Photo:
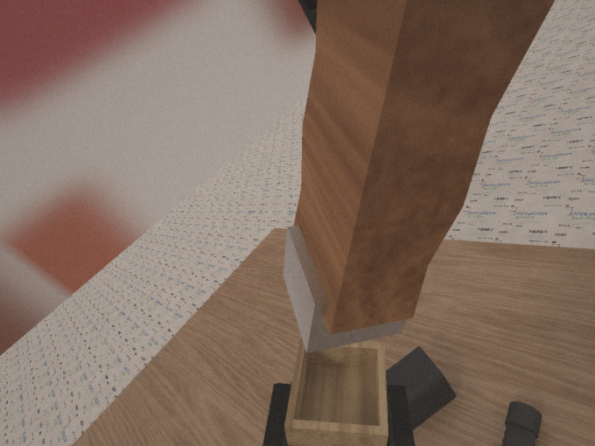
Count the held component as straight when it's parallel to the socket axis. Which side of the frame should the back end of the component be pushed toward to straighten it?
Left
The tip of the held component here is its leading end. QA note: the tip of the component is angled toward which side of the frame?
Left
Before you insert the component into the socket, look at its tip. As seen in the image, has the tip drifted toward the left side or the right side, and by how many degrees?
The left side, 9 degrees
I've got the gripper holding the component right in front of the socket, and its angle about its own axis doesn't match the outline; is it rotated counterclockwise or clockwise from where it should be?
It's rotated 23° counterclockwise from where it should be.
